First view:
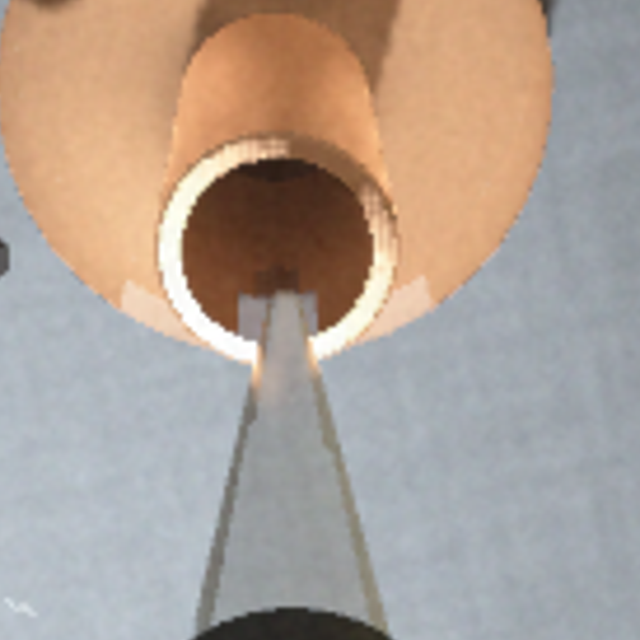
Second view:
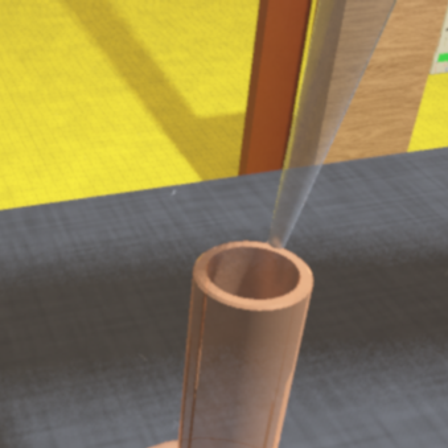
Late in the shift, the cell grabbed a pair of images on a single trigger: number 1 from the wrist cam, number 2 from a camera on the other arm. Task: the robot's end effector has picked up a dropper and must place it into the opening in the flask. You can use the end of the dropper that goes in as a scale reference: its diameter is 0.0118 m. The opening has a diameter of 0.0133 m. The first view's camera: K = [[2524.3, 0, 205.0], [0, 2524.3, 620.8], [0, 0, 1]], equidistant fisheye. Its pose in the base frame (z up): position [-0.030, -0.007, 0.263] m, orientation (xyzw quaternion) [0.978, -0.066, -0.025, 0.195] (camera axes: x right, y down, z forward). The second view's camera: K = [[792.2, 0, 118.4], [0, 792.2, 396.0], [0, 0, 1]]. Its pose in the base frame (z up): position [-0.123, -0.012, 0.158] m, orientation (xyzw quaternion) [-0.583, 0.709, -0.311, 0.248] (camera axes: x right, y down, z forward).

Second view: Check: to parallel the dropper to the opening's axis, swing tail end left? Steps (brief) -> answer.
Leading end at (276, 244)
30 mm back along its center line: (350, 18)
If it were straight, that would be at (314, 15)
The difference has a component of 36.5 px right
At about 9.0 px/mm, that's 36.5 / 9.0 = 4.1 mm
Its tail end leans asin(4.1 / 30) = 8° that way, so its leading end points left
=> Yes
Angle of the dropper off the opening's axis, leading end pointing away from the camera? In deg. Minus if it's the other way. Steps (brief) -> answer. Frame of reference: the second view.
If it were straight, the dropper would be seen about 59° from end-on
It's seen about 61° from end-on
Its tail end leans 61 - 59 = 2° away from the camera, so its leading end points toward the camera
=> -2
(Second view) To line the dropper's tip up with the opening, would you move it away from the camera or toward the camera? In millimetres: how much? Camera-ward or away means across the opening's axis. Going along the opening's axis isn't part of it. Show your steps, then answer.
The second view: leading end at (276, 244), opening at (253, 272)
The first view: leading end at (284, 307), opening at (276, 251)
Let g be the gap along the axis, d the offset away from the second view's camera, and s the offset to the right in the second view
s ≈ 2.5 mm
In the second view it looks 4.2 mm out along the axis: 0.83 g + 0.55 d - 0.01 s = 4.2
In the first view it looks 0.5 mm across the axis (right is positive): 0.95 d - 0.3 s = 0.5
Solving: g = 4.2 mm, d = 1.3 mm
=> Toward, 1.3 mm
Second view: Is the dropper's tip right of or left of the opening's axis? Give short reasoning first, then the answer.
Leading end at (276, 244), opening at (253, 272)
Gap along the axis ≈ 4.2 mm
Pushed straight in, it lands at (271, 269)
Its miss has a component of 18.0 px right
Scale that way ≈ 7.12 px/mm
Offset = 18.0 / 7.12 = 2.5 mm
=> Right
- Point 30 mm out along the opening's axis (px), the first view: (278, 380)
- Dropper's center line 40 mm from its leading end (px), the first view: (289, 608)
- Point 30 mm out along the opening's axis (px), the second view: (285, 55)
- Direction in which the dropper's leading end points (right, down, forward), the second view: [-0.15, 0.73, 0.67]
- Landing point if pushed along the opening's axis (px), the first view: (284, 291)
